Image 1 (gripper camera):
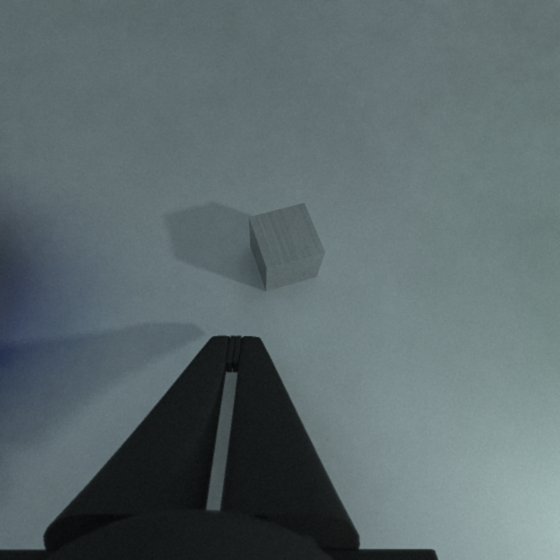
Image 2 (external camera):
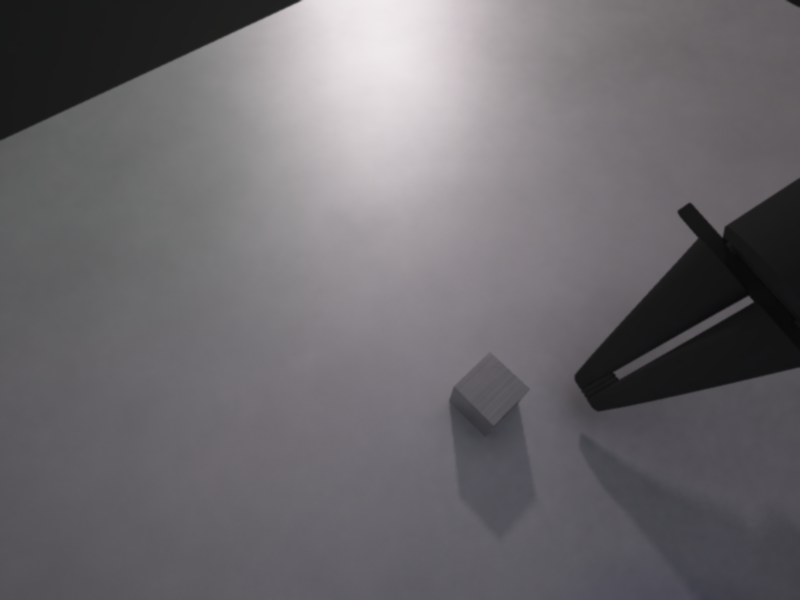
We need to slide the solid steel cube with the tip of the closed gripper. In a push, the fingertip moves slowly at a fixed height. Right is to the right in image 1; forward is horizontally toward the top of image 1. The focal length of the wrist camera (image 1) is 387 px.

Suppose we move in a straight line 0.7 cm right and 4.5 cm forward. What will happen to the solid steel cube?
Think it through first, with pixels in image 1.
The push goes from (236, 340) to (257, 232).
In image 1, it goes mostly up.
The center of mass is at (284, 248).
The push's line passes left of the center of mass.
Pushing up, left of the center of mass, turns it clockwise.
Answer: It slides, and turns clockwise by about 35° (seen from above).

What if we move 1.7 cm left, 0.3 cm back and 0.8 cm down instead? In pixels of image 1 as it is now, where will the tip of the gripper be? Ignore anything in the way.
(191, 351)
